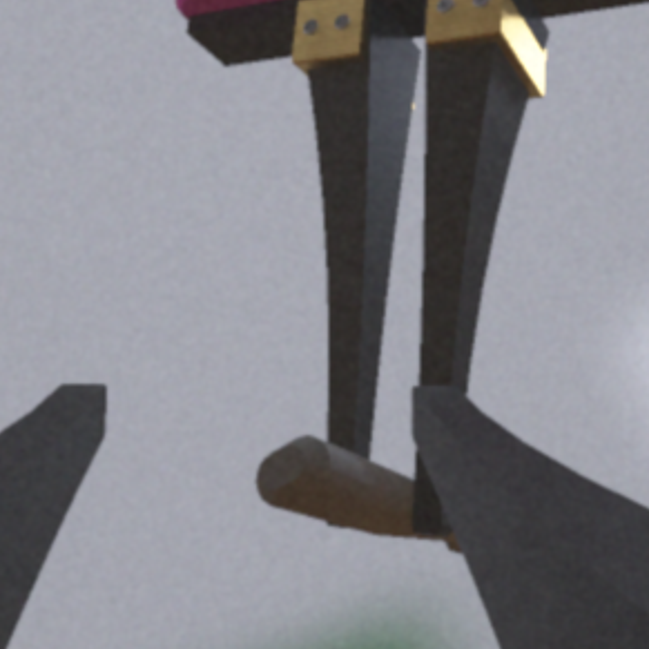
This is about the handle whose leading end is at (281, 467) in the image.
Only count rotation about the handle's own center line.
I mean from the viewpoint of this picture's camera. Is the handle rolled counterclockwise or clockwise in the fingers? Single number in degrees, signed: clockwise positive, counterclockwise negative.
-30

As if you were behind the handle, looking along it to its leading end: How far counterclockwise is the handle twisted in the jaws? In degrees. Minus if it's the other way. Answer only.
-30

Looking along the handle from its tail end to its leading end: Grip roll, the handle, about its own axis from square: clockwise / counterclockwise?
clockwise

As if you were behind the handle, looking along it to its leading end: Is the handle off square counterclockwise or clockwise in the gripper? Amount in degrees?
30° clockwise

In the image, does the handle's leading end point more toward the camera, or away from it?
toward
